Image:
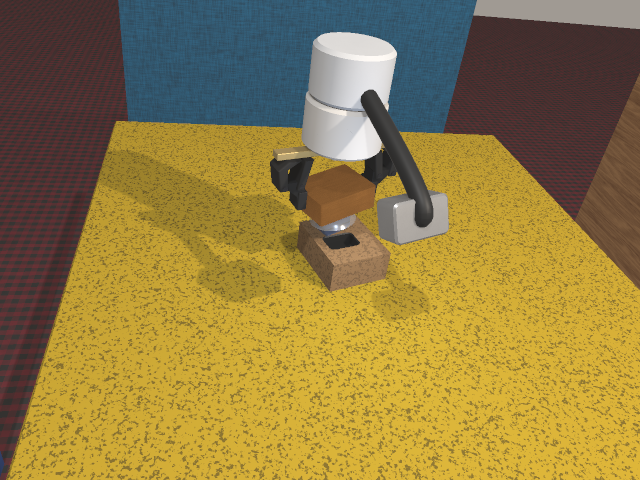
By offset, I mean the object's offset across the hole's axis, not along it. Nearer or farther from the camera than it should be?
farther

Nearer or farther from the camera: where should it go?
nearer

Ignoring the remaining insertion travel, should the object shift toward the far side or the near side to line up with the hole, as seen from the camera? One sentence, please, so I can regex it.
It should shift toward the near side.

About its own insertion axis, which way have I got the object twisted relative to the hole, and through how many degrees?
Counterclockwise, through 8 degrees.

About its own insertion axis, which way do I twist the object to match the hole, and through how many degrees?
Clockwise, through 8 degrees.

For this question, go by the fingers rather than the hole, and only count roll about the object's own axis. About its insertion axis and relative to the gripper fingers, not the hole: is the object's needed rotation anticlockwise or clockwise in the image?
clockwise

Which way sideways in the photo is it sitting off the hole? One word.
left

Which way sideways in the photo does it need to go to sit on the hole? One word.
right

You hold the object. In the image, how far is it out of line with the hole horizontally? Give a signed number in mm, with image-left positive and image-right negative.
+9.7 mm

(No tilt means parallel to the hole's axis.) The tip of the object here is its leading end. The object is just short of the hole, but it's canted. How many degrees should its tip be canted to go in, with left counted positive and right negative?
+6°

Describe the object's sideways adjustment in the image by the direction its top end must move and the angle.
Right, 6°

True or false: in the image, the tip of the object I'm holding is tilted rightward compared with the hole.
True
